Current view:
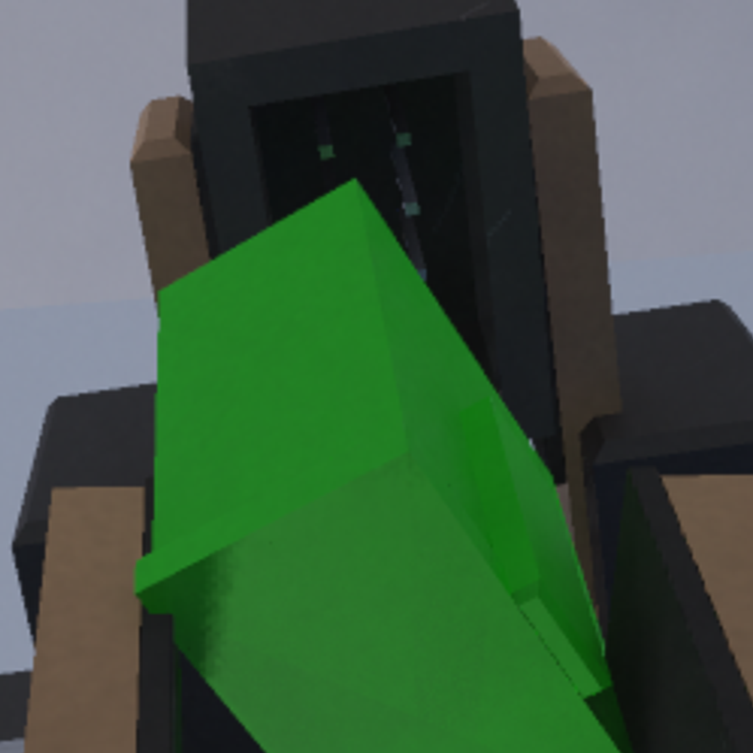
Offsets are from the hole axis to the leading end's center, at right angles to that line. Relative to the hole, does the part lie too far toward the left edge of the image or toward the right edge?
It lies too far toward the left edge.
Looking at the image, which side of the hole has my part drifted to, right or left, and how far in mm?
Left, 2.2 mm
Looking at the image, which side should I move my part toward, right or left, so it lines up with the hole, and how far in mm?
Right, 2.2 mm
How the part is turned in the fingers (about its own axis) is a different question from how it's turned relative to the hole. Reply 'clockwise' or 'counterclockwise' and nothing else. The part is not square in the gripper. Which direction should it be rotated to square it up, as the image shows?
clockwise
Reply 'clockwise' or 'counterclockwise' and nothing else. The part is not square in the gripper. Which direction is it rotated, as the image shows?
counterclockwise
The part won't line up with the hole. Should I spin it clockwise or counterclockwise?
Spin it 23° clockwise.
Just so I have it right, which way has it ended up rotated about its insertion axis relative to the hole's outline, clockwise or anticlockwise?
Anticlockwise
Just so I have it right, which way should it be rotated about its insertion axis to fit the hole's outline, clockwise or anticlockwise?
Clockwise
